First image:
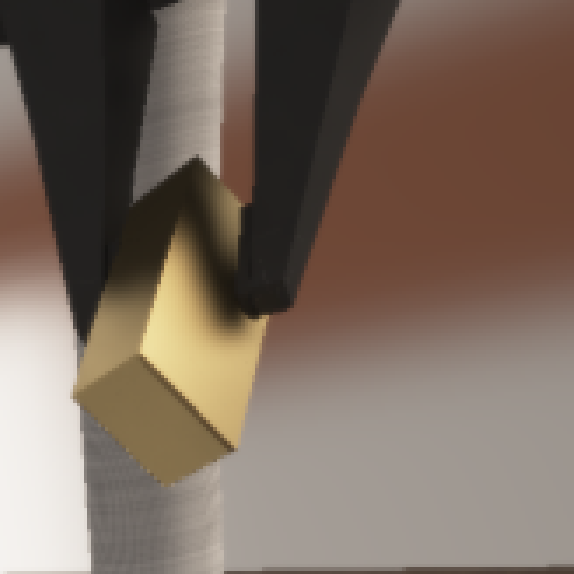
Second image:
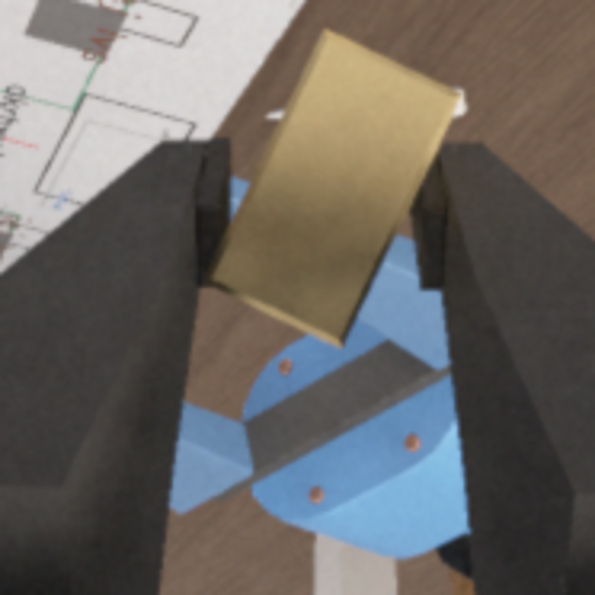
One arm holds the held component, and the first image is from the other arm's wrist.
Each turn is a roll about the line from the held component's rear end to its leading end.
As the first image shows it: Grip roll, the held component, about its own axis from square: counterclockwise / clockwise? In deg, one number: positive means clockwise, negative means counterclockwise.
-25
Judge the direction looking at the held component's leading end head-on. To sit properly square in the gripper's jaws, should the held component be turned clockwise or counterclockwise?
Clockwise
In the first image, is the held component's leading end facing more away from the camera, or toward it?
Toward
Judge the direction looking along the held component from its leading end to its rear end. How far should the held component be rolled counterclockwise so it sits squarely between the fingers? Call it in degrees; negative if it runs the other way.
-25
